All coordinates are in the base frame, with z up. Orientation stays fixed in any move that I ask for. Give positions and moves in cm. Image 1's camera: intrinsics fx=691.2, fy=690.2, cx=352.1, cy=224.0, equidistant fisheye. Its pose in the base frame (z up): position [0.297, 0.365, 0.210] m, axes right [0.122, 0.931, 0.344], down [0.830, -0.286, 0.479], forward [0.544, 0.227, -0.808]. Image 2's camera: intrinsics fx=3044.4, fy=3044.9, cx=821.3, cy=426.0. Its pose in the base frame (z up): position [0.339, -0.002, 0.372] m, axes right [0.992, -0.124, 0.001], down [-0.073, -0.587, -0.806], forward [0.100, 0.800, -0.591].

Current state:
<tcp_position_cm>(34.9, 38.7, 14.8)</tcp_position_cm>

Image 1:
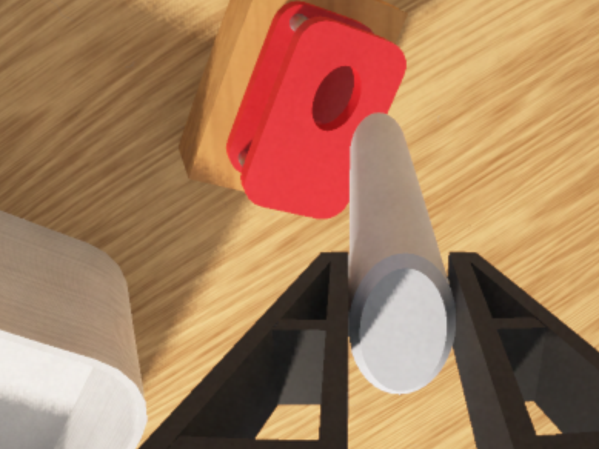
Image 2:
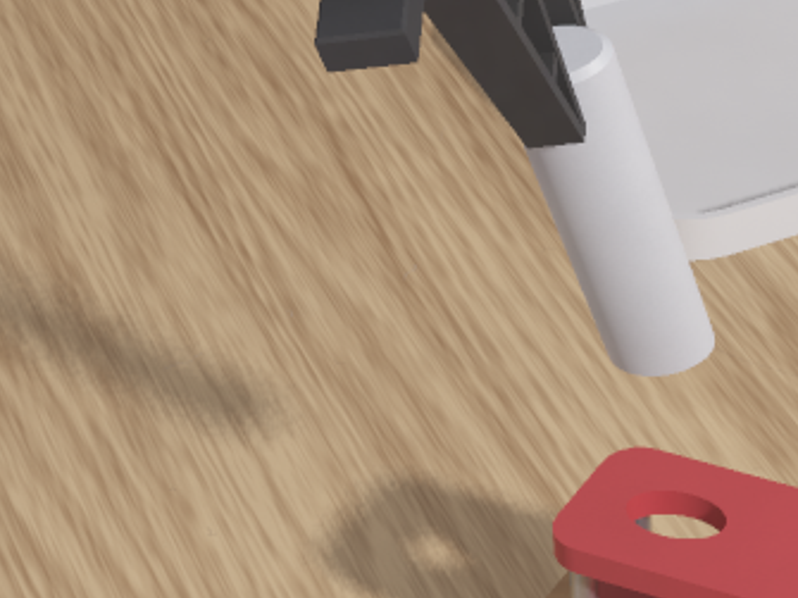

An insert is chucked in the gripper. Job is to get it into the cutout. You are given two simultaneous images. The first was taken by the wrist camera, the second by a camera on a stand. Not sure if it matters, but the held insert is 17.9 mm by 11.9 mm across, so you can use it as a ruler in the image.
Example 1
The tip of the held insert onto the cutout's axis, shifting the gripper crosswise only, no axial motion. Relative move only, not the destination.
(0.1, 0.3, 0.0)
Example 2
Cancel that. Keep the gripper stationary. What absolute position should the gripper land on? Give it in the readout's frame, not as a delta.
(34.9, 38.7, 14.8)
